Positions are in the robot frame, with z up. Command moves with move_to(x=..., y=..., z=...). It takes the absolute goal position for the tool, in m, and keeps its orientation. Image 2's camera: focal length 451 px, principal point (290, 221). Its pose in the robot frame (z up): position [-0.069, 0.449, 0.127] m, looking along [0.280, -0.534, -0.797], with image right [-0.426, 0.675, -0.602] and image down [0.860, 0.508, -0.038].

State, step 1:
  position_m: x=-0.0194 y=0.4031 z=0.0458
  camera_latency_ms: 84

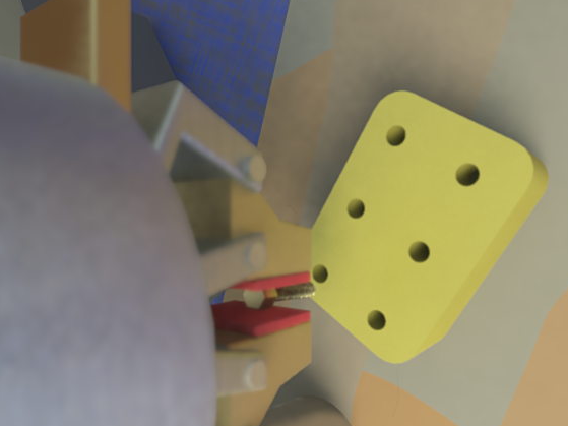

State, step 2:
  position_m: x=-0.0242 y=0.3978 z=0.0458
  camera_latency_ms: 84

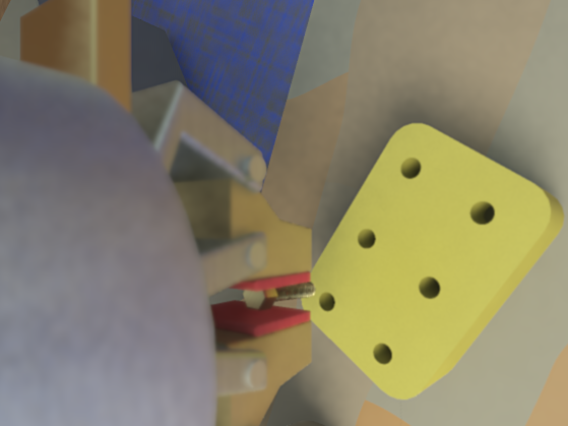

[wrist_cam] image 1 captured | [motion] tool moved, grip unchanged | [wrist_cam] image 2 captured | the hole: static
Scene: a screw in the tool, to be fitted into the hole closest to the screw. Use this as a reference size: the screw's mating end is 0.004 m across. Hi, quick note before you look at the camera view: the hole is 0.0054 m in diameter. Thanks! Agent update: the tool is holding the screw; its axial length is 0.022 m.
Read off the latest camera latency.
84 ms
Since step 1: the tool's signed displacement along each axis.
x=-0.0048 y=-0.0053 z=0.0000
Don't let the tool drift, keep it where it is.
move_to(x=-0.0242, y=0.3978, z=0.0458)
